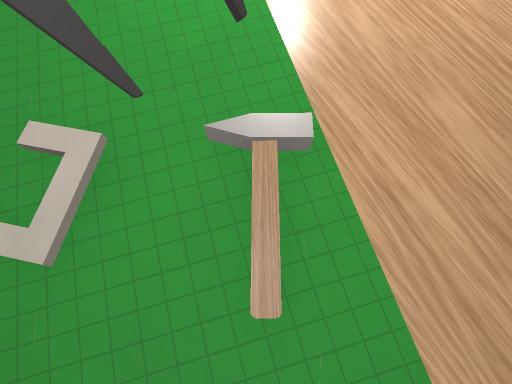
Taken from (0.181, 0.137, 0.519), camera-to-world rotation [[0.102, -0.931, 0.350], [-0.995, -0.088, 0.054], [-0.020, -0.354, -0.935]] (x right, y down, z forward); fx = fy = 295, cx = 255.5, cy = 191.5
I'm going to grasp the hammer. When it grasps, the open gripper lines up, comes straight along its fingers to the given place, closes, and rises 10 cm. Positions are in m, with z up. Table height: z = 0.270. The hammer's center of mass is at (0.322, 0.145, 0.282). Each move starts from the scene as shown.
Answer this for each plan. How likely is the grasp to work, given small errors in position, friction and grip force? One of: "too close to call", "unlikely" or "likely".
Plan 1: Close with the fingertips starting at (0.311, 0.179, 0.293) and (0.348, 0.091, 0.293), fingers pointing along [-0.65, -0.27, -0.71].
unlikely
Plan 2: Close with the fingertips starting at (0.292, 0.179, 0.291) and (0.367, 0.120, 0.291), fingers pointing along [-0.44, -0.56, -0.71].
too close to call
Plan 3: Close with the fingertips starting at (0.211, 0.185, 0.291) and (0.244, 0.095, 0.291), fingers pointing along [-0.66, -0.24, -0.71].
unlikely
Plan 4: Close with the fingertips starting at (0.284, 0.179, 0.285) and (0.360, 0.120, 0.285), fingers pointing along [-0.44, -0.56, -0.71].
likely
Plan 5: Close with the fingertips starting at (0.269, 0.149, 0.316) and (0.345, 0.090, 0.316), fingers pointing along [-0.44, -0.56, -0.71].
unlikely
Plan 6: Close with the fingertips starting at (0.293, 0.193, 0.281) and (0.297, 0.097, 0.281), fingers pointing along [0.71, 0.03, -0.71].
likely
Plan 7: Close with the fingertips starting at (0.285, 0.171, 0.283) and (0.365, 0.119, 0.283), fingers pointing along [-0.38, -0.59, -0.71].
likely
